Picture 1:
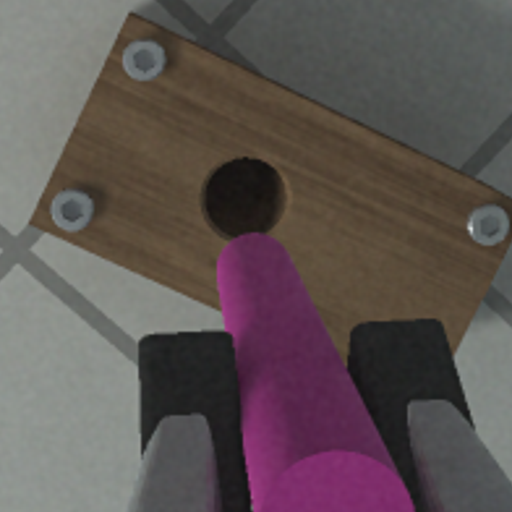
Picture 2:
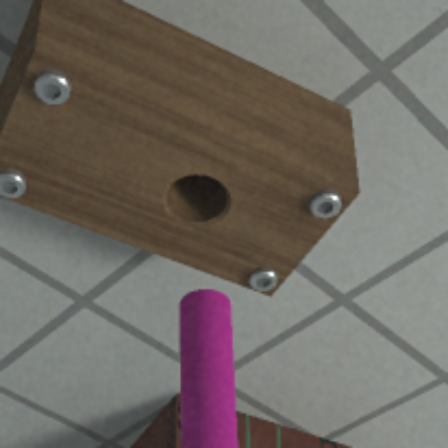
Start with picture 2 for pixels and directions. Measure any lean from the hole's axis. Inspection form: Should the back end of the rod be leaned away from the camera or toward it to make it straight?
The back end should be leaned 2° toward the camera.

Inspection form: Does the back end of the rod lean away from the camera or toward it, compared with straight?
The back end leans 2° away from the camera.

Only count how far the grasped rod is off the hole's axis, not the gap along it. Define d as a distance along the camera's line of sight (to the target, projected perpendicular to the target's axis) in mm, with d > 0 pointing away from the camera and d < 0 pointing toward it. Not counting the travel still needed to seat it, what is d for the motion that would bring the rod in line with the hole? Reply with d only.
4

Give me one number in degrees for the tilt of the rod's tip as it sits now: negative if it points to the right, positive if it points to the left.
+2°

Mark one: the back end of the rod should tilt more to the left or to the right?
left

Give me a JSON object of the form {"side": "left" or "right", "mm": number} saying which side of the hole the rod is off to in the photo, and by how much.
{"side": "right", "mm": 2}
